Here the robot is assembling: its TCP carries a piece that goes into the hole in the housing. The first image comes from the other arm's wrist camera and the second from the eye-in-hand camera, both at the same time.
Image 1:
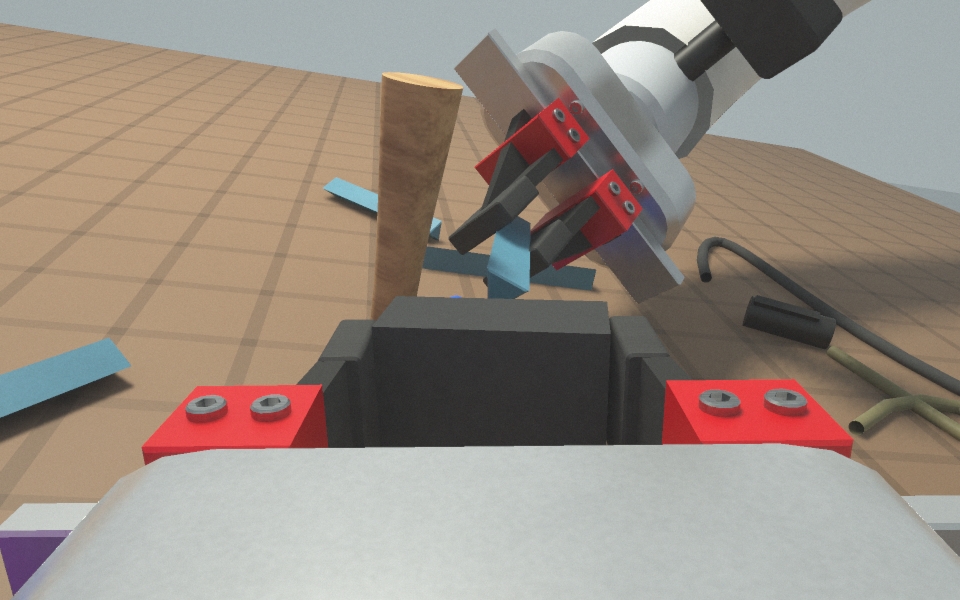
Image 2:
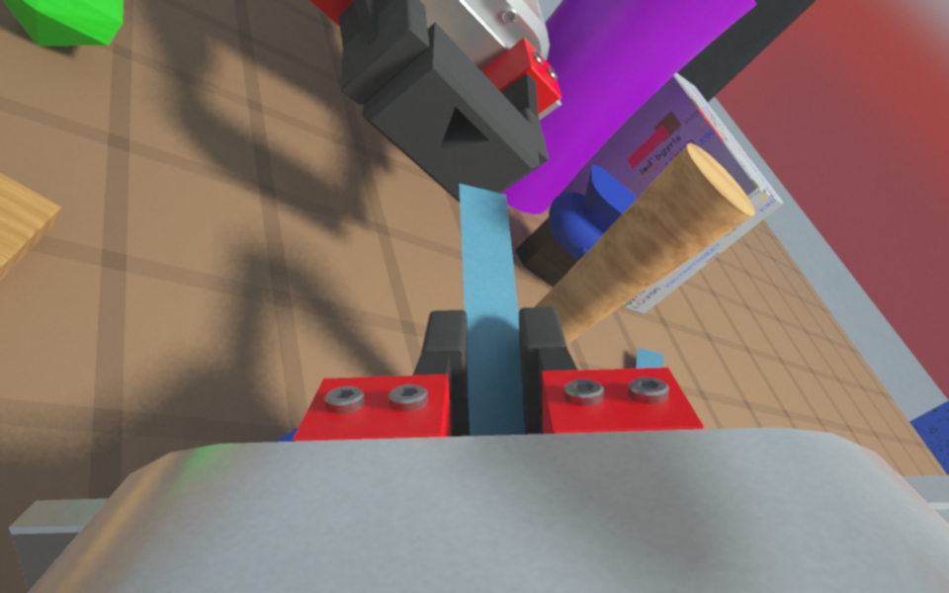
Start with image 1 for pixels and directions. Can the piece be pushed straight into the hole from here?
Not yet. Swing the piece's rear end 3° right and 2° towards the camera, pivoting on its tip. Turn it 30° clockwise, as seen from its rear end. Move the piece 4.3 mm right. Then push it straight in.
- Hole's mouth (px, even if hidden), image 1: (508, 335)
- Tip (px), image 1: (501, 291)
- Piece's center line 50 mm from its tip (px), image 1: (508, 244)
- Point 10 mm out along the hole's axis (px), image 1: (512, 318)
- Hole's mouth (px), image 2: (461, 132)
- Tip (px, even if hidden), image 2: (477, 198)
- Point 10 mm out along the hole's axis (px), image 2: (461, 155)
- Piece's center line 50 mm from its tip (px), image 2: (489, 377)
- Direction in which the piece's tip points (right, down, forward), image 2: [-0.04, -0.76, 0.65]
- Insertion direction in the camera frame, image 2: [-0.01, -0.72, 0.69]
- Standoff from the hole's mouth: 24.4 mm
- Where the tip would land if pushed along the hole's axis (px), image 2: (476, 139)
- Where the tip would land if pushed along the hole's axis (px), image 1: (488, 327)
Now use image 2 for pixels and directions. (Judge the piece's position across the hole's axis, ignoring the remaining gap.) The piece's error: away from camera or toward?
Away from the camera.
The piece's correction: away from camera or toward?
Toward the camera.
